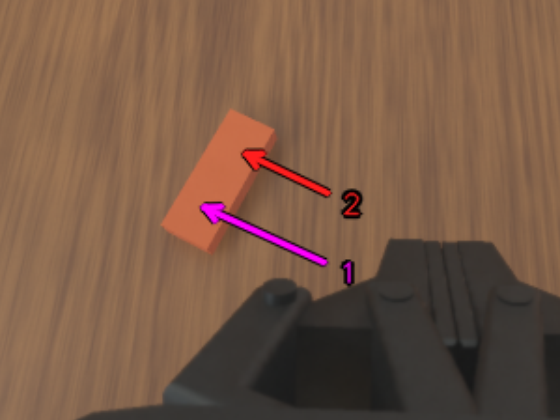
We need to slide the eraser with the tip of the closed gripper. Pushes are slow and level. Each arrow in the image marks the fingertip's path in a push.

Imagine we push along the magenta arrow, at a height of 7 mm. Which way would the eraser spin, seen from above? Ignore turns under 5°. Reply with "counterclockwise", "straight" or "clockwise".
clockwise
